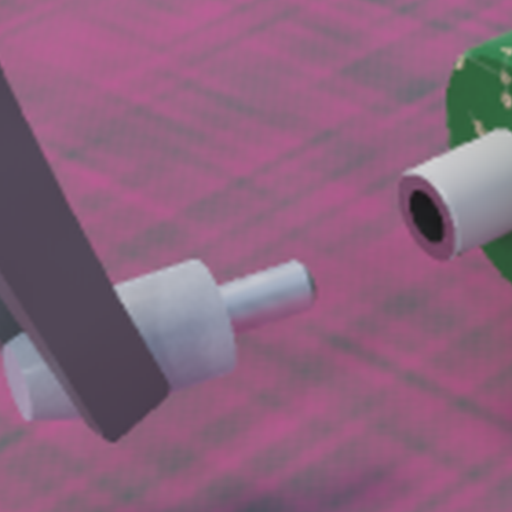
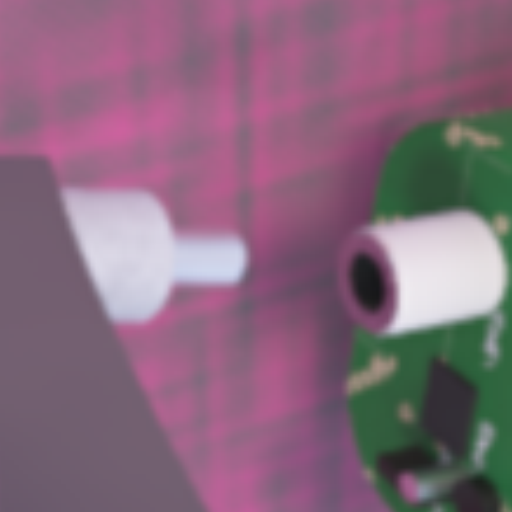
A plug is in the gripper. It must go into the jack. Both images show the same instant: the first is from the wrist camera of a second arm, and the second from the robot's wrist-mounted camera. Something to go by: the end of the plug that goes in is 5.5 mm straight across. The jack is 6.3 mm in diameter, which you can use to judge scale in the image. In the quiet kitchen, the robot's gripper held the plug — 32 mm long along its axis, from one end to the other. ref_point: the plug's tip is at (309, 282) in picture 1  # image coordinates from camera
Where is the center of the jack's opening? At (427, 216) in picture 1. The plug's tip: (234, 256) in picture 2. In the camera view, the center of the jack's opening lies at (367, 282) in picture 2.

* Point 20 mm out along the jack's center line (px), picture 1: (270, 292)
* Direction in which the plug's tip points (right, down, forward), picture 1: [0.84, -0.26, 0.47]
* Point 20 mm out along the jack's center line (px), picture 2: (189, 317)
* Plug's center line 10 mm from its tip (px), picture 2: (146, 255)
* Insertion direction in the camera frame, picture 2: [0.94, -0.14, 0.30]
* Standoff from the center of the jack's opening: 1.3 cm
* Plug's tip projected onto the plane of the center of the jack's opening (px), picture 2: (350, 235)
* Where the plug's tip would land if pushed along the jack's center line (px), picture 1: (410, 233)
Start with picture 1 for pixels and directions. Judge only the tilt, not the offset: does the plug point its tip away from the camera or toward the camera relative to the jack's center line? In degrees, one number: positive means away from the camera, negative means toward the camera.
-9
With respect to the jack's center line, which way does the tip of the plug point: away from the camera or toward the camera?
Toward
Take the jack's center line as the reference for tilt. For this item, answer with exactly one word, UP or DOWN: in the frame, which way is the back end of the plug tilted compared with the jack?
UP
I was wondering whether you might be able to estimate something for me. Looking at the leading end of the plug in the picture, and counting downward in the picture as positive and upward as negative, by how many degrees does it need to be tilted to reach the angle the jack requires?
-7°
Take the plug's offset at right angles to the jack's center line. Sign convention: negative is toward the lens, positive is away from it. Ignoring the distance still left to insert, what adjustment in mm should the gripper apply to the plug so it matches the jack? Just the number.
-5
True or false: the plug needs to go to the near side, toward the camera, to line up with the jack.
True
